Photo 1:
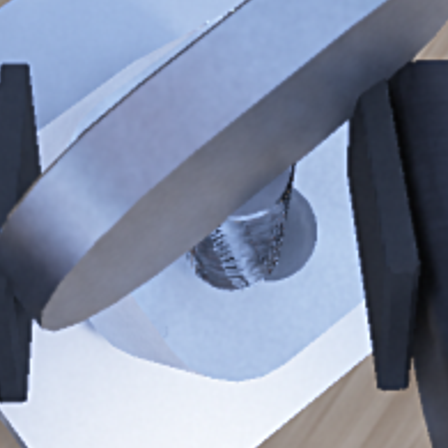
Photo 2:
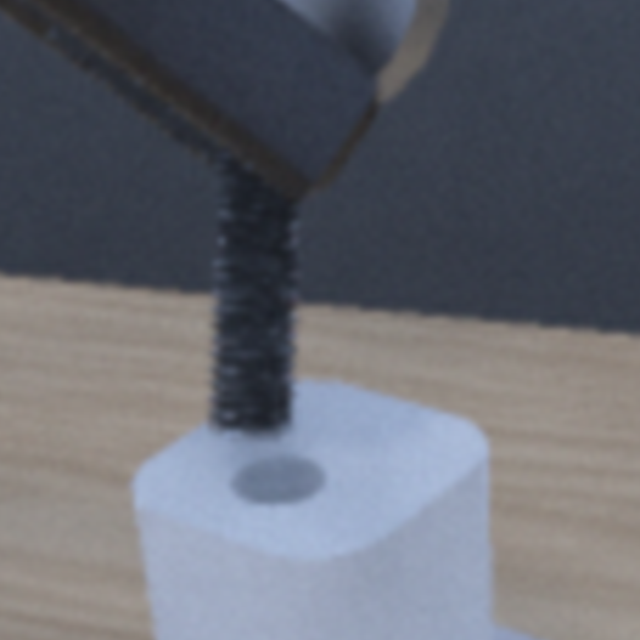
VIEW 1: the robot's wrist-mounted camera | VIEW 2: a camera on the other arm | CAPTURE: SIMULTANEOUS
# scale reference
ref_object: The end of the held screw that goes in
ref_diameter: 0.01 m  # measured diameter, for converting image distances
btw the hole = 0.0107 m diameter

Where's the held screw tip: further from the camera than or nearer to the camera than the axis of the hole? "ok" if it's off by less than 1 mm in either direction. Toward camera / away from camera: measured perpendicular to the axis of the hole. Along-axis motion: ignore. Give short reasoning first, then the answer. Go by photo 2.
Photo 2: tip at (250, 430), hole at (279, 480)
Photo 1: tip at (231, 245), hole at (269, 230)
Let g be the gap along the axis, d the offset away from photo 2's camera, and s the offset to the right in photo 2
s ≈ -2.6 mm
In photo 2 it looks 5.7 mm out along the axis: 0.87 g + 0.49 d = 5.7
In photo 1 it looks -3.9 mm out along the axis: 0.29 g - 0.93 d + 0.23 s = -3.9
Solving: g = 3.9 mm, d = 4.8 mm
=> Further
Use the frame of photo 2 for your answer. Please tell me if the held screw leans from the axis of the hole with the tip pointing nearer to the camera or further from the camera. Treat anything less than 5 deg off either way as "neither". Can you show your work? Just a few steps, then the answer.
If it were straight, the held screw would be seen about 62° from end-on
It's seen about 79° from end-on
Its rear end leans 79 - 62 = 17° further from the camera, so its tip points nearer to the camera
=> Nearer
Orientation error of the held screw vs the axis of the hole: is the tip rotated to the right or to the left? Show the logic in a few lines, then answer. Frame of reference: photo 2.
Tip at (250, 430)
20 mm back along its center line: (257, 244)
If it were straight, that would be at (231, 259)
The difference has a component of 26.8 px to the right
At about 9.4 px/mm, that's 26.8 / 9.4 = 2.9 mm
Its rear end leans asin(2.9 / 20) = 8° that way, so its tip points to the left
=> Left
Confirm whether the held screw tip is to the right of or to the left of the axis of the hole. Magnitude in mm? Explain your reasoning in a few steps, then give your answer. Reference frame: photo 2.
Tip at (250, 430), hole at (279, 480)
Gap along the axis ≈ 3.8 mm
Pushed straight in, it lands at (254, 461)
Its miss has a component of 22.9 px to the left
Scale that way ≈ 8.96 px/mm
Offset = 22.9 / 8.96 = 2.6 mm
=> Left, 2.6 mm
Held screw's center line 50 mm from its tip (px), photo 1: (240, 109)
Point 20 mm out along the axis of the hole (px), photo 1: (331, 227)
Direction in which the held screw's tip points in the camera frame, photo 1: [0.02, 0.29, 0.96]
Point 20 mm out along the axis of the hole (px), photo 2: (261, 310)
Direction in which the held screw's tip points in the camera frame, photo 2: [-0.04, 0.93, 0.37]
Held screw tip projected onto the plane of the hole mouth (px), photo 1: (222, 245)
